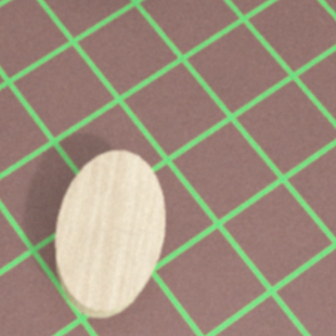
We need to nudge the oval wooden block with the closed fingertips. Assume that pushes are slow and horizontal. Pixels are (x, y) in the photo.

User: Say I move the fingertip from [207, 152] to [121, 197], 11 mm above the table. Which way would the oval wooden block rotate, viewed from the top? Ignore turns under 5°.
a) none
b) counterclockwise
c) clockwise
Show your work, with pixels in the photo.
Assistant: In the photo, it goes mostly left.
The center of mass is at [108, 234].
The push's line passes above the center of mass.
Pushing left, above the center of mass, turns it counterclockwise.
Answer: b
